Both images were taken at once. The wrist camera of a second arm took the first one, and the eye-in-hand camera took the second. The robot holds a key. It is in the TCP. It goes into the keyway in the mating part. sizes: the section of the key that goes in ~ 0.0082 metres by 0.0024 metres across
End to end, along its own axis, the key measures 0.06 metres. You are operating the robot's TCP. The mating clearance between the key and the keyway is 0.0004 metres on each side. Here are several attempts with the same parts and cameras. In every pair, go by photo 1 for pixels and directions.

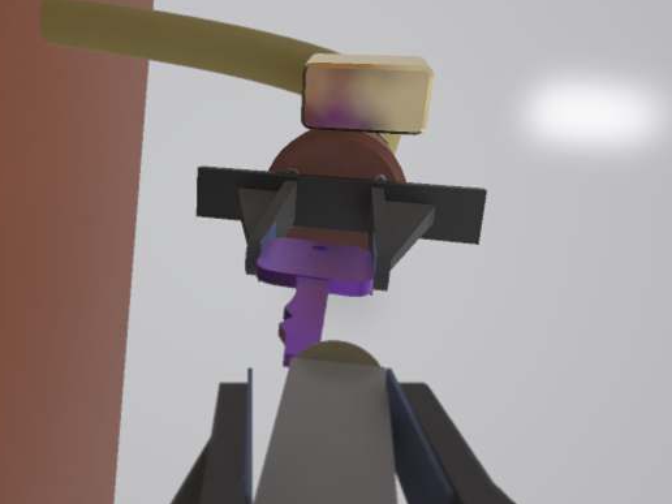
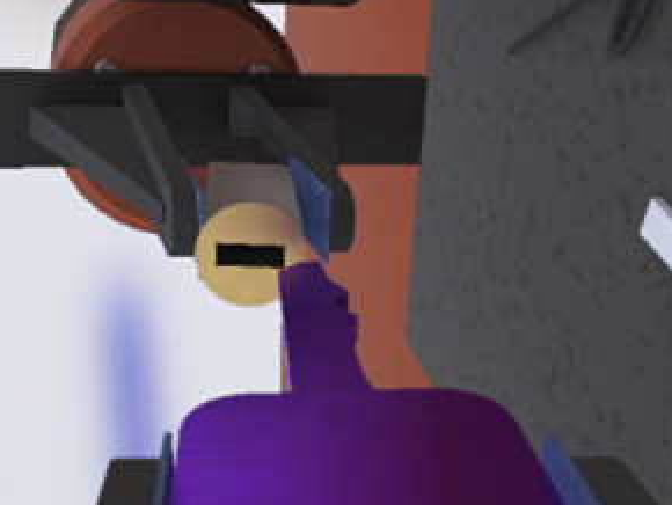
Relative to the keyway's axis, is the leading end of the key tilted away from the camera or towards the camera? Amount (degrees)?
0°
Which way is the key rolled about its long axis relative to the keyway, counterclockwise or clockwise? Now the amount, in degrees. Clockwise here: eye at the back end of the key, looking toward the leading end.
counterclockwise, 4°
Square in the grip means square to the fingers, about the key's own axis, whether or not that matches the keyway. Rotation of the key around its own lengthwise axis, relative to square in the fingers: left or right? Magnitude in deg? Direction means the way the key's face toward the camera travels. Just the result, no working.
right, 2°
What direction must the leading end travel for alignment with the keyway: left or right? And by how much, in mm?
right, 7.3 mm
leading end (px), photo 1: [290, 361]
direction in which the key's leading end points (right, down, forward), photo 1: [-0.20, 0.21, -0.96]

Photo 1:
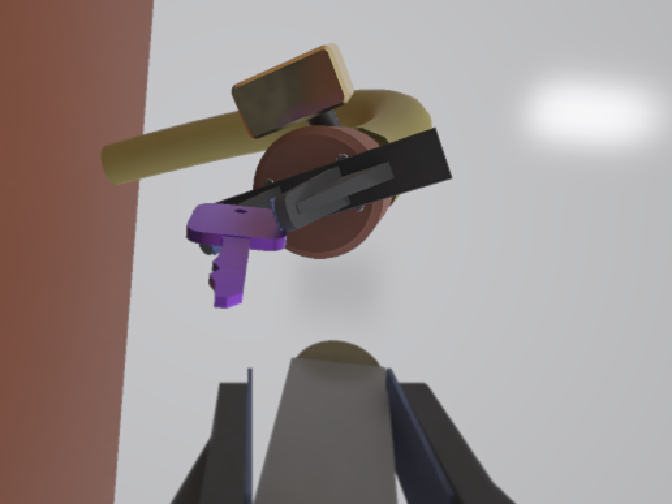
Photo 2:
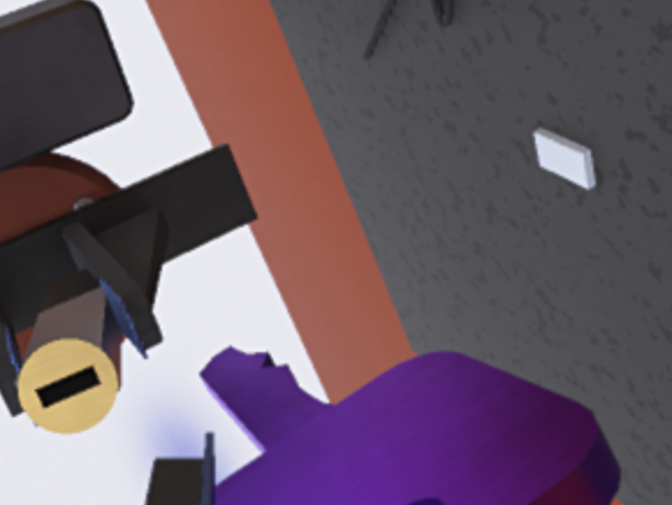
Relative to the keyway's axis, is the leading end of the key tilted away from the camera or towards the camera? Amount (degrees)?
away, 1°
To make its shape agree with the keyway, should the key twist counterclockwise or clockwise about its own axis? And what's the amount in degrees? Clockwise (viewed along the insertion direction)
clockwise, 6°
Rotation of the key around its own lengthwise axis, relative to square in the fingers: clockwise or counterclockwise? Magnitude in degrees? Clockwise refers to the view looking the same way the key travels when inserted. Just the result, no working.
counterclockwise, 29°
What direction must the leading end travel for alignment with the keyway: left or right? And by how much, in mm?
right, 22.6 mm
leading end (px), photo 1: [220, 302]
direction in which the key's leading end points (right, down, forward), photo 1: [-0.04, 0.28, -0.96]

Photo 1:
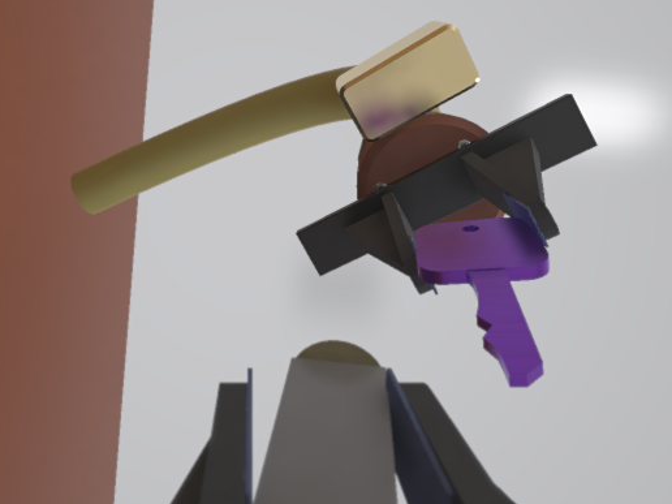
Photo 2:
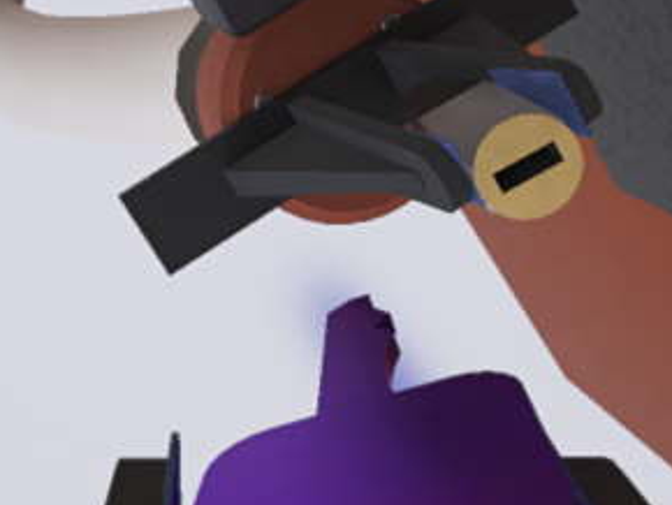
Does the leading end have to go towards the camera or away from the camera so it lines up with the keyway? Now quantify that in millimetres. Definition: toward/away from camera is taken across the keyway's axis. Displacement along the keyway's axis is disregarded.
towards, 9.0 mm
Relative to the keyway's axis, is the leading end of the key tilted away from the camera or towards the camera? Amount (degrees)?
away, 7°
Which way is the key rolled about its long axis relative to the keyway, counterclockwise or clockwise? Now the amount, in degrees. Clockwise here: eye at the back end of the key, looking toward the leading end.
clockwise, 10°
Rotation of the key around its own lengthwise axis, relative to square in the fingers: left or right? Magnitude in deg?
right, 20°
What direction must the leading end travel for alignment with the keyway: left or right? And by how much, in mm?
left, 25.5 mm
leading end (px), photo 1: [518, 381]
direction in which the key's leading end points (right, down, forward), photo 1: [-0.26, 0.35, -0.90]

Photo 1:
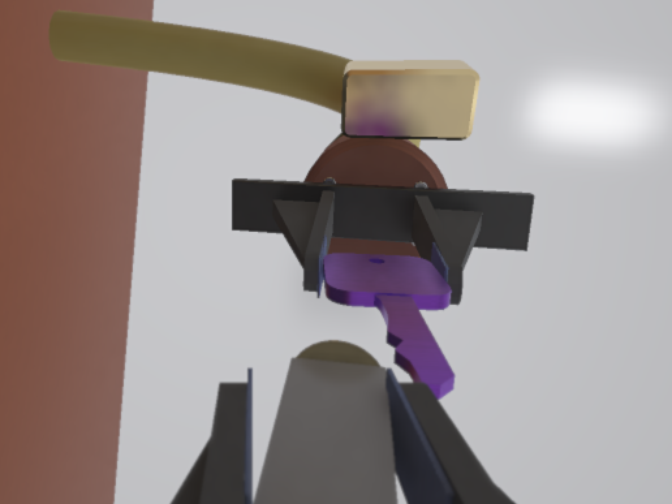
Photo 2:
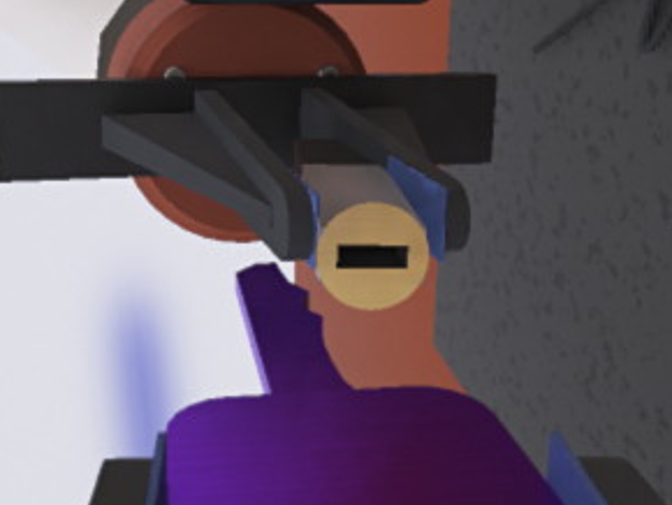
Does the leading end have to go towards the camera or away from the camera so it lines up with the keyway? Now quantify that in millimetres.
towards, 2.7 mm
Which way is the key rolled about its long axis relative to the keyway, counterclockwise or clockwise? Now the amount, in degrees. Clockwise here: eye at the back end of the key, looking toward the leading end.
counterclockwise, 1°
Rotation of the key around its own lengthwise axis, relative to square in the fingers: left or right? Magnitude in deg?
0°
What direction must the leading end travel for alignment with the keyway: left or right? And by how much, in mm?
left, 13.2 mm
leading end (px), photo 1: [431, 391]
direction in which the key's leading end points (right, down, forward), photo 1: [-0.09, 0.21, -0.97]
